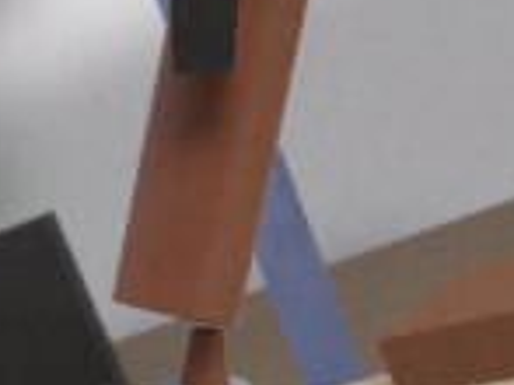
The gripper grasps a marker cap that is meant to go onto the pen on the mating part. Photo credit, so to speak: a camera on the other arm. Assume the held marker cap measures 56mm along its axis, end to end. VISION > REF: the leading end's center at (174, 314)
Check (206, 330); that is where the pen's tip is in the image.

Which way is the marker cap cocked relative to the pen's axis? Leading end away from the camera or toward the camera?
toward
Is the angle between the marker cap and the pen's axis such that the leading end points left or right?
left
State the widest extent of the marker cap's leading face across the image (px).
129 px
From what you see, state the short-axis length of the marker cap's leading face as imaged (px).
5 px
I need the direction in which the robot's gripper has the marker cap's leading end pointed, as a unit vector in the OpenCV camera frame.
[-0.21, 0.97, 0.14]
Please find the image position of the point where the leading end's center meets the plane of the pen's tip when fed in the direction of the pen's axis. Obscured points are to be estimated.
(174, 330)
